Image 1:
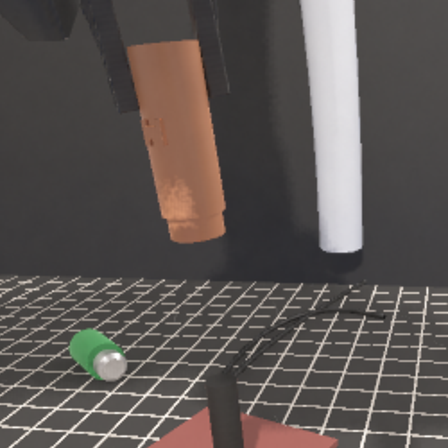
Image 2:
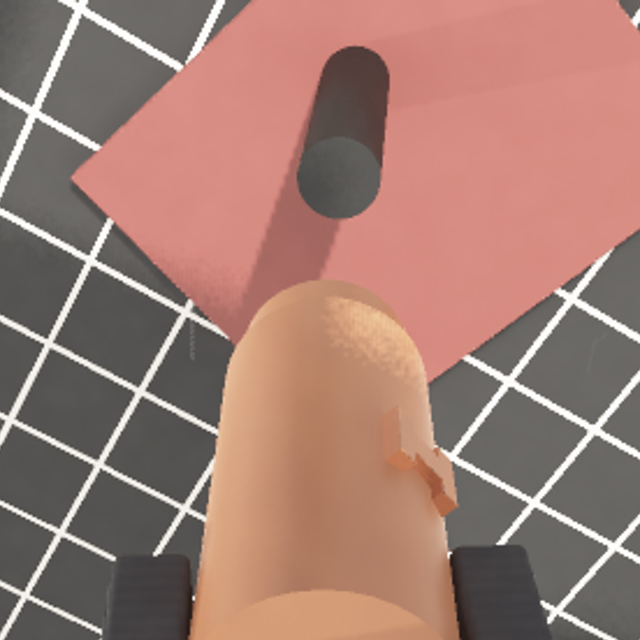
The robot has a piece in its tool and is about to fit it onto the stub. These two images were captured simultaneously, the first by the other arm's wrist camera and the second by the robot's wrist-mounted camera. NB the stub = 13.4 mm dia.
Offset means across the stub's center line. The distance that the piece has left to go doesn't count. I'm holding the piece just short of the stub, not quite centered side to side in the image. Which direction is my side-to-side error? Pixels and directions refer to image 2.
Rightward.

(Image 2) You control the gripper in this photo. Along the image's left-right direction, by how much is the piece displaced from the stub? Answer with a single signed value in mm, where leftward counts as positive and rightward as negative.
-2.0 mm

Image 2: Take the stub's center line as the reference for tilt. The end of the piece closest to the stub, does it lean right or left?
It leans left.
